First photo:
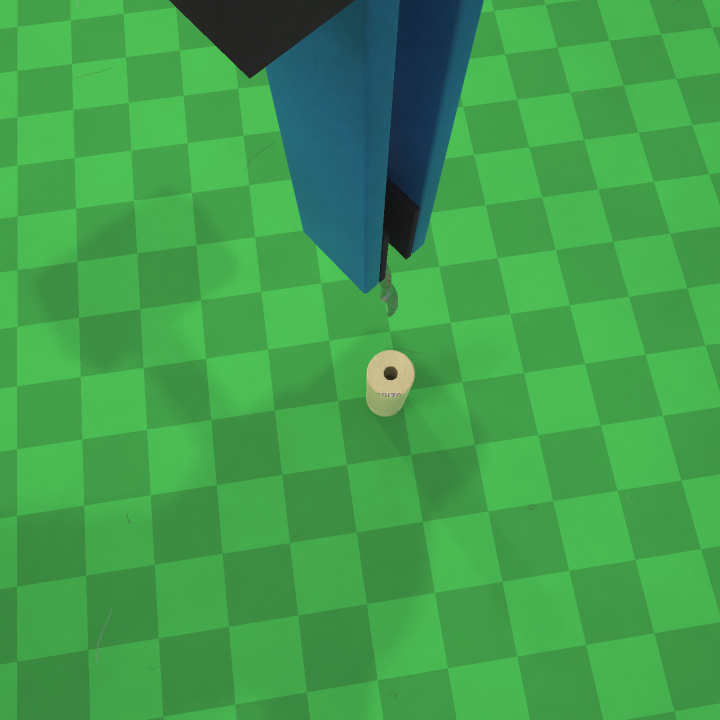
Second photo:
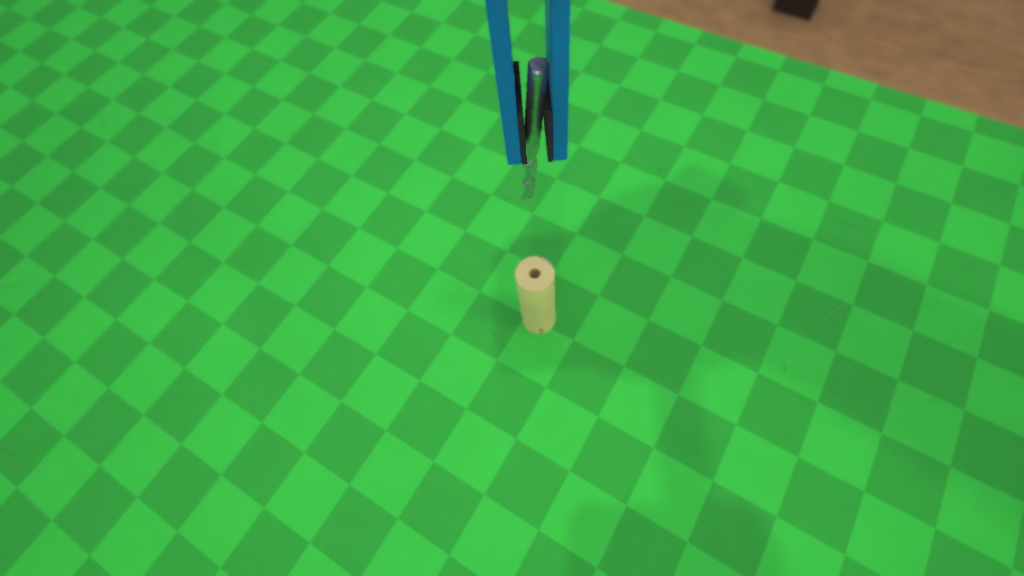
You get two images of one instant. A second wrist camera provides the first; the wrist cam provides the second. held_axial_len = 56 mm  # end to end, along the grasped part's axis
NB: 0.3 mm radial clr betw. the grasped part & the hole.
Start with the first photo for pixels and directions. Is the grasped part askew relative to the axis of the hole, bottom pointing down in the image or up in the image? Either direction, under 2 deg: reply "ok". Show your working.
Bottom at (392, 309)
10 mm back along its center line: (386, 290)
If it were straight, that would be at (395, 293)
The difference has a component of 3.5 px up in the image
At about 4.63 px/mm, that's 3.5 / 4.63 = 0.8 mm
Its tail end leans asin(0.8 / 10) = 5° that way, so its bottom points down in the image
Final answer: down
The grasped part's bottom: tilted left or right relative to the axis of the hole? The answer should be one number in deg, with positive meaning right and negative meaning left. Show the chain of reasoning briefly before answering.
Bottom at (392, 309)
10 mm back along its center line: (386, 290)
If it were straight, that would be at (395, 293)
The difference has a component of 9.0 px left
At about 4.91 px/mm, that's 9.0 / 4.91 = 1.8 mm
Its tail end leans asin(1.8 / 10) = 10° that way, so its bottom points right
Final answer: 10
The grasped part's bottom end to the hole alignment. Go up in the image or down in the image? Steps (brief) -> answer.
Bottom at (392, 309), hole at (390, 373)
Gap along the axis ≈ 55.0 mm
Pushed straight in, it lands at (383, 365)
Its miss has a component of 7.7 px up in the image
Scale that way ≈ 3.05 px/mm
Offset = 7.7 / 3.05 = 2.5 mm
Final answer: down
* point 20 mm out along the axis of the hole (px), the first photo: (394, 358)
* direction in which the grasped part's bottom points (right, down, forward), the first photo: [0.18, 0.31, 0.93]
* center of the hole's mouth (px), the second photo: (534, 273)
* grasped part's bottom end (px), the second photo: (527, 196)
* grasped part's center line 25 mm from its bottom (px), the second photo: (530, 151)
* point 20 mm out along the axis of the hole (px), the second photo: (532, 247)
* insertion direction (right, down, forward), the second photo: [0.07, 0.44, 0.89]
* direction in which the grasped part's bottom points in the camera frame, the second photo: [-0.02, 0.28, 0.96]
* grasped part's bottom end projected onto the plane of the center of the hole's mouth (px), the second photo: (535, 280)
